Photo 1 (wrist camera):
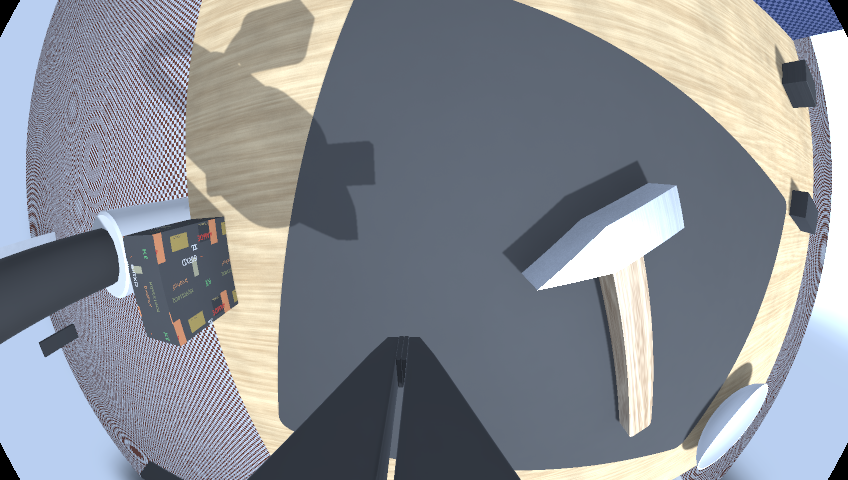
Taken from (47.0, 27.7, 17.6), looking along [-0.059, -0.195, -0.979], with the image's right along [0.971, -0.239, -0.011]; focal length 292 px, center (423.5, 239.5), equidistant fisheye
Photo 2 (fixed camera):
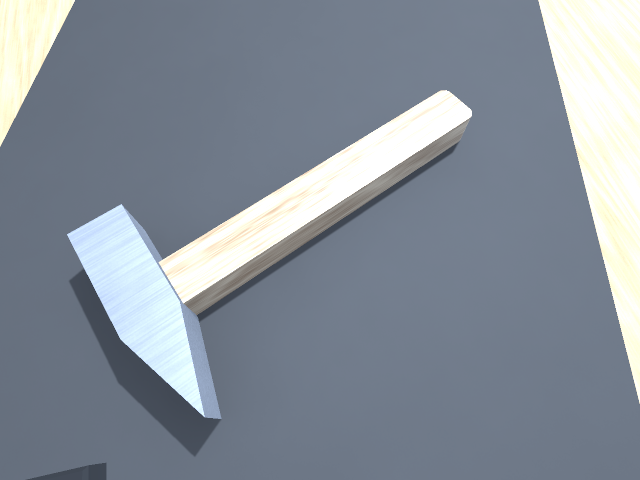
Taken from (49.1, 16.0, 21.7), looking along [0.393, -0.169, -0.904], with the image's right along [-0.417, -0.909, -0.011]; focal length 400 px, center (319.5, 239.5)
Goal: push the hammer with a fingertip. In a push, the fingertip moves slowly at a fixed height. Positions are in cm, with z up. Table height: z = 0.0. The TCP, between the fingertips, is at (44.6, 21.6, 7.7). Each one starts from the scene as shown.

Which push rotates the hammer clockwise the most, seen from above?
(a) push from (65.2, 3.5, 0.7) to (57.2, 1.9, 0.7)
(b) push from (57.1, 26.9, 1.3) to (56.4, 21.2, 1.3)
(a)

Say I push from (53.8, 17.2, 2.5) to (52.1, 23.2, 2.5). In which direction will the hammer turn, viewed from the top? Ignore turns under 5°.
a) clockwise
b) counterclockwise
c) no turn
a

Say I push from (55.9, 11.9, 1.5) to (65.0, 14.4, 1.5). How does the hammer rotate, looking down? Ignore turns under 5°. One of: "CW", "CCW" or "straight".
CCW

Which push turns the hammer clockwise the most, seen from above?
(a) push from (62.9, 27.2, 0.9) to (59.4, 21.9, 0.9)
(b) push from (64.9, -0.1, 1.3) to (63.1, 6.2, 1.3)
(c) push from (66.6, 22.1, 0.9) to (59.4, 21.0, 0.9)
(a)

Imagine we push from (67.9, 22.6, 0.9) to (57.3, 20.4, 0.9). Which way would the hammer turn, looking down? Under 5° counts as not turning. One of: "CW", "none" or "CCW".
none

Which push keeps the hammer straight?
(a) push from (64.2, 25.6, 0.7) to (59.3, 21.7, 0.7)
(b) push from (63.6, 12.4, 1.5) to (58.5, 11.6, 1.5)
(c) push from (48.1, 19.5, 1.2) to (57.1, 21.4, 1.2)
(a)

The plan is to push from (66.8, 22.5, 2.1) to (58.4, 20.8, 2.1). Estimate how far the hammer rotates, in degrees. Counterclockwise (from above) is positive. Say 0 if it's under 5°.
0

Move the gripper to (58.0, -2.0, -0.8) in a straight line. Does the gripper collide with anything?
Yes.

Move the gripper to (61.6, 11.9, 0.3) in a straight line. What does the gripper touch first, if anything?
The hammer

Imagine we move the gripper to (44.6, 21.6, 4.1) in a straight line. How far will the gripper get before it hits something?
All the way
